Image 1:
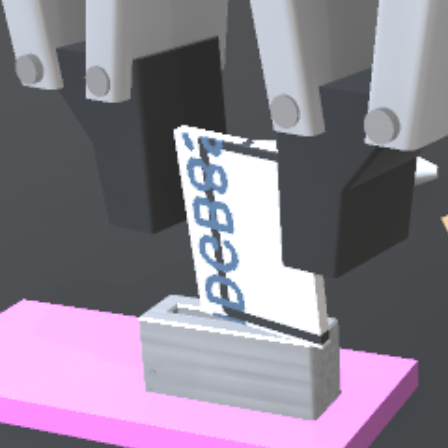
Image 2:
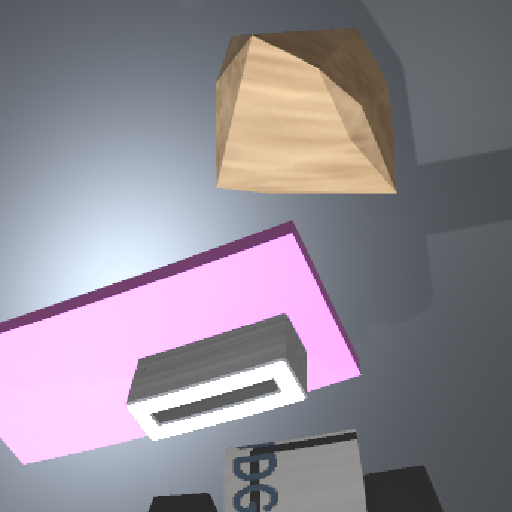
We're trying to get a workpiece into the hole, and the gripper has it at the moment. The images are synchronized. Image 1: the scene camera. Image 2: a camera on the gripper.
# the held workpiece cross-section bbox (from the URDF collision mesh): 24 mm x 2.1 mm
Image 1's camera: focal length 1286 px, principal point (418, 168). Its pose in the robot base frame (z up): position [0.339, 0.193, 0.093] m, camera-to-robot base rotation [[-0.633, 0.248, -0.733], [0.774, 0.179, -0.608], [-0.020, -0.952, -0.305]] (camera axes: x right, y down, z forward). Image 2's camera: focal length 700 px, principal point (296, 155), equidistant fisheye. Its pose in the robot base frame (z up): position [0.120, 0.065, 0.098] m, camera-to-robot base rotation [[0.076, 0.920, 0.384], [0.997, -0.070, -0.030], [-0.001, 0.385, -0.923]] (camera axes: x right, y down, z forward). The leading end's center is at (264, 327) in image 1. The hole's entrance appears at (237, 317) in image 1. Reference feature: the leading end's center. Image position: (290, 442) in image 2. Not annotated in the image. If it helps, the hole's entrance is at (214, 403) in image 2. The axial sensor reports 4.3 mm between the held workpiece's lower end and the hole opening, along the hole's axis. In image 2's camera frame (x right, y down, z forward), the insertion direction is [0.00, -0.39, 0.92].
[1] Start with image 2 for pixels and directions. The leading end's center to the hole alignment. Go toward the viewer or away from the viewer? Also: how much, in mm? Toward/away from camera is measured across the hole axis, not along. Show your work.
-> Image 2: leading end at (290, 442), hole at (214, 403)
Image 1: leading end at (264, 327), hole at (237, 317)
Let g be the gap along the axis, d the offset away from image 2's camera, and s the offset to the right in image 2
s ≈ 14.3 mm
In image 2 it looks 5.2 mm out along the axis: 0.69 g + 0.72 d - 0.06 s = 5.2
In image 1 it looks -1.9 mm out along the axis: 0.91 g - 0.22 d - 0.34 s = -1.9
Solving: g = 4.3 mm, d = 4.3 mm
So: 4.3 mm toward
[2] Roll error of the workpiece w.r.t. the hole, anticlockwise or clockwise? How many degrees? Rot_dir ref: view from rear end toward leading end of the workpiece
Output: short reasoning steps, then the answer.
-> Across its leading end, its midline runs from (226, 451) to (355, 431)
Matched to the hole, that would run from (230, 458) to (352, 423)
So it's rolled about 12° clockwise
So: 12° clockwise
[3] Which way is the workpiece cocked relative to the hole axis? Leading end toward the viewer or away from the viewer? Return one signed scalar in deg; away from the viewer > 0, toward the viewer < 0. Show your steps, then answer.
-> If it were straight, the workpiece would be seen about 46° from end-on
It's seen about 53° from end-on
Its rear end leans 53 - 46 = 7° away from the viewer, so its leading end points toward the viewer
So: -7
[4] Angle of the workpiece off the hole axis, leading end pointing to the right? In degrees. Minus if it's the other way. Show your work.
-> Leading end at (290, 442)
10 mm back along its center line: (293, 487)
If it were straight, that would be at (290, 483)
The difference has a component of 3.9 px to the right
At about 5.85 px/mm, that's 3.9 / 5.85 = 0.7 mm
Its rear end leans asin(0.7 / 10) = 4° that way, so its leading end points to the left
So: -4
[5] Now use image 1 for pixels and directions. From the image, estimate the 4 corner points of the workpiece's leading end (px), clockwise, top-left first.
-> (202, 312), (210, 306), (330, 343), (322, 350)
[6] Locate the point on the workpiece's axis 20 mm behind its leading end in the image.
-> (249, 213)
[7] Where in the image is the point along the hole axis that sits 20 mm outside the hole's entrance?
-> (229, 205)
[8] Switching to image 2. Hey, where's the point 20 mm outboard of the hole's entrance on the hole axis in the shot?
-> (202, 485)
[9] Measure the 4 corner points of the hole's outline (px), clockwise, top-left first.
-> (151, 414), (273, 380), (279, 391), (159, 424)
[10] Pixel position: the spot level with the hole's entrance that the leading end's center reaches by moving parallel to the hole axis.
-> (290, 425)
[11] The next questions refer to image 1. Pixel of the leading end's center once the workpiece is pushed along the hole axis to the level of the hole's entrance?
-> (266, 352)
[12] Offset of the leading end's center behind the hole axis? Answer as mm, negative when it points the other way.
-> -14.3
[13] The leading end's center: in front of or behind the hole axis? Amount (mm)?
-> 14.3 mm in front
